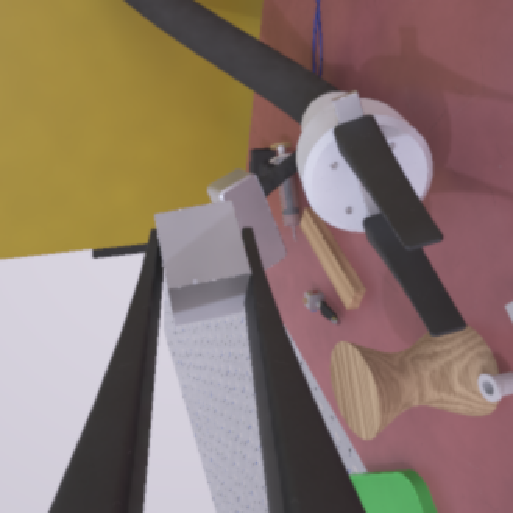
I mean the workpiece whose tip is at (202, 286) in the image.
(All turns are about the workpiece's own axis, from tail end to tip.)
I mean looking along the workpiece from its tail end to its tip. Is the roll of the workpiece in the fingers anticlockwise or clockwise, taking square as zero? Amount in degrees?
Anticlockwise, 11°
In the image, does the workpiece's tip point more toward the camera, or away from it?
Away
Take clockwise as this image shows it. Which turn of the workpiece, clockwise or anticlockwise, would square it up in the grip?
Clockwise
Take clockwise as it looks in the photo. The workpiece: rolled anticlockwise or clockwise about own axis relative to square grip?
Anticlockwise
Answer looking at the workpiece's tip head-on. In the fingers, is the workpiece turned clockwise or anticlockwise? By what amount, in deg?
Clockwise, 11°
